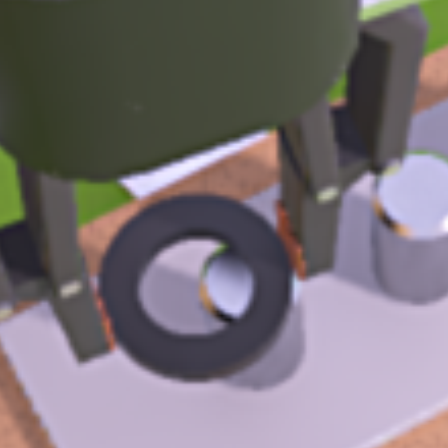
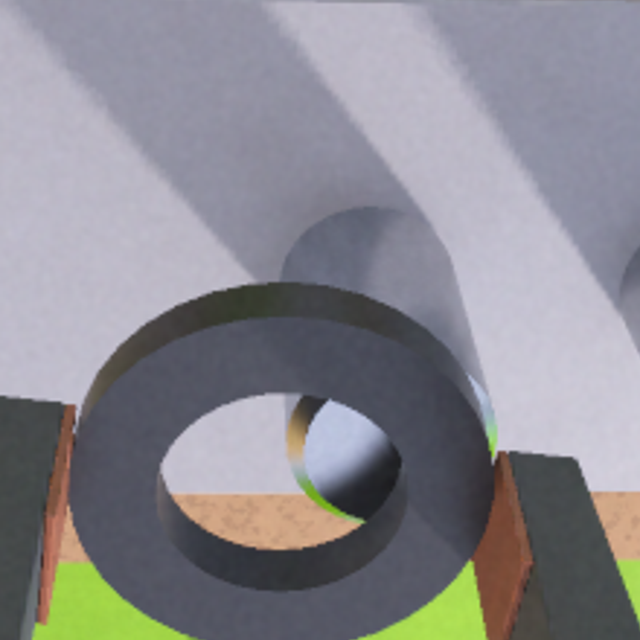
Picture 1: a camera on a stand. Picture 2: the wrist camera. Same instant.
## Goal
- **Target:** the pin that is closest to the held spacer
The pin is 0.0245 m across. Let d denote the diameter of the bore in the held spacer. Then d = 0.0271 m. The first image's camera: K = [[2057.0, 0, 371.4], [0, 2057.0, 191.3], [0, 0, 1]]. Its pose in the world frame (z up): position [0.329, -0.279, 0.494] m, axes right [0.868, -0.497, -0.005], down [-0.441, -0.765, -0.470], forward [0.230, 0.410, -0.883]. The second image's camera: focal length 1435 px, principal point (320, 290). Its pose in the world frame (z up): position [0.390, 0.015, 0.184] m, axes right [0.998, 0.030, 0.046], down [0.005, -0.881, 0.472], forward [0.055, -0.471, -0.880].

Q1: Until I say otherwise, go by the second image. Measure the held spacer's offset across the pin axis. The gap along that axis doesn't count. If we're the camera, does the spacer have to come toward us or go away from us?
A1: away from us
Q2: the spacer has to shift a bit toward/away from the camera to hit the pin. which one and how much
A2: away, 3 mm
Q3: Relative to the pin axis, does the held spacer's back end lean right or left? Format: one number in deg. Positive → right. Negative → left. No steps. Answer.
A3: -1
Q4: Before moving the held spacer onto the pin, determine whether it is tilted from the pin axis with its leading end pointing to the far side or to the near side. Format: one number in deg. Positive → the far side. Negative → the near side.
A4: -3
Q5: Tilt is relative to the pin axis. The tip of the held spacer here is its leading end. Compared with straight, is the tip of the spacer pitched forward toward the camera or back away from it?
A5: The tip is pitched forward toward the camera.
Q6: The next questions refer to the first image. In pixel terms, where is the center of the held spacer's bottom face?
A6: (197, 292)
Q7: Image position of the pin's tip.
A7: (249, 278)
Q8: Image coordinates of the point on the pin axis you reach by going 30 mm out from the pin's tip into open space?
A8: (241, 221)
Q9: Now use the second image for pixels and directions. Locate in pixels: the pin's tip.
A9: (393, 451)
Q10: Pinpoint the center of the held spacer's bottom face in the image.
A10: (281, 456)
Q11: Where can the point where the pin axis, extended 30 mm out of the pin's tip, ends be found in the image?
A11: (421, 629)
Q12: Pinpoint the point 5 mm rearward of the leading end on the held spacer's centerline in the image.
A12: (282, 485)
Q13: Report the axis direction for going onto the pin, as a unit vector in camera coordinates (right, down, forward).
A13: [-0.05, -0.47, 0.88]
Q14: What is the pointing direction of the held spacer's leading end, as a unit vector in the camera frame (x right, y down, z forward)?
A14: [-0.04, -0.52, 0.86]
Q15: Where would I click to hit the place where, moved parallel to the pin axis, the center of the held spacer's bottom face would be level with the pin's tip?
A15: (281, 440)
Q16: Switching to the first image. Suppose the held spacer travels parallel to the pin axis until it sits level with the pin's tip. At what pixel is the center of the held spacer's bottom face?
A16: (198, 298)
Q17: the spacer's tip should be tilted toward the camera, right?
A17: yes
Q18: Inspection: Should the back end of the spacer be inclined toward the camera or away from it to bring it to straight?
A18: The back end should be inclined 3° away from the camera.
